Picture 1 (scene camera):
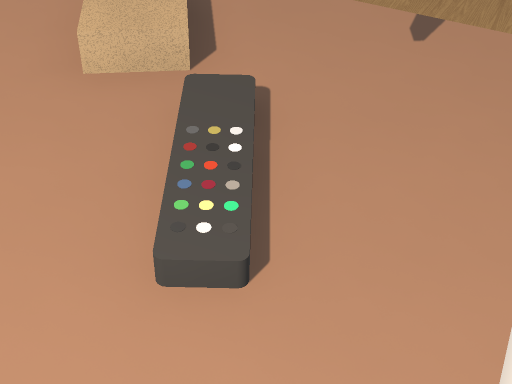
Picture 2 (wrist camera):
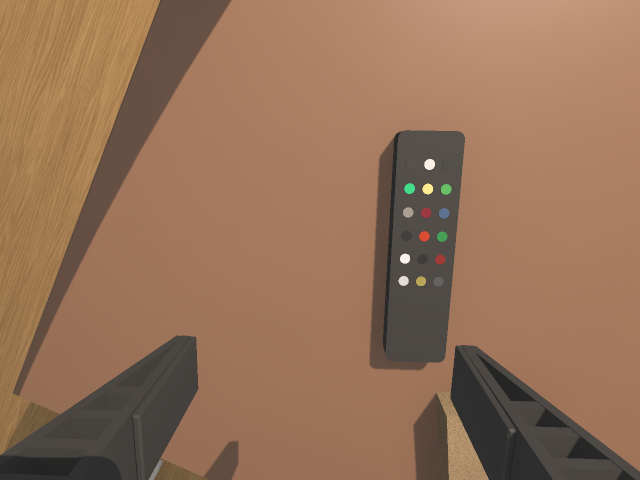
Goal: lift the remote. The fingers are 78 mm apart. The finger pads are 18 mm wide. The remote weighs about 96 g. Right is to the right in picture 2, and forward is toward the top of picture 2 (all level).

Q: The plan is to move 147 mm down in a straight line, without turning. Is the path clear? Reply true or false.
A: true
